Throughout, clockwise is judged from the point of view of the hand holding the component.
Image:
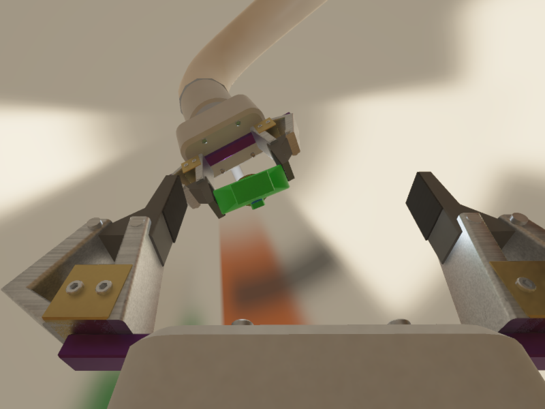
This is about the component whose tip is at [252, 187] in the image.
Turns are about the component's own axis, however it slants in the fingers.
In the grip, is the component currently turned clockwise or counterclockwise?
Counterclockwise

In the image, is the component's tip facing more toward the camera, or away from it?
Toward

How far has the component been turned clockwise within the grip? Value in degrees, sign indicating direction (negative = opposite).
-6.5
